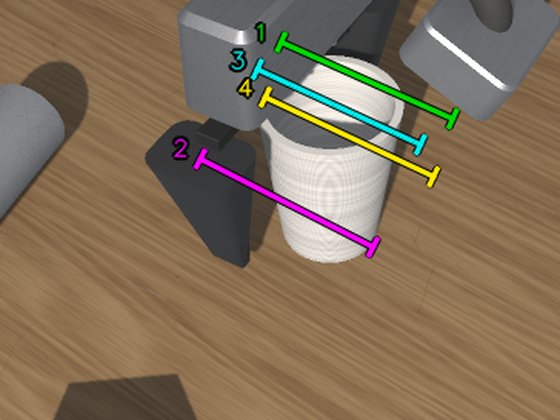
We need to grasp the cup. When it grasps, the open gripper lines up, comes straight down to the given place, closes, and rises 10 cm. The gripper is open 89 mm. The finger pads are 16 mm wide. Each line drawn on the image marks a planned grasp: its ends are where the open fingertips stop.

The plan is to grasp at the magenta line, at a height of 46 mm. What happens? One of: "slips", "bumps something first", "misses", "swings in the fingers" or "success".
slips
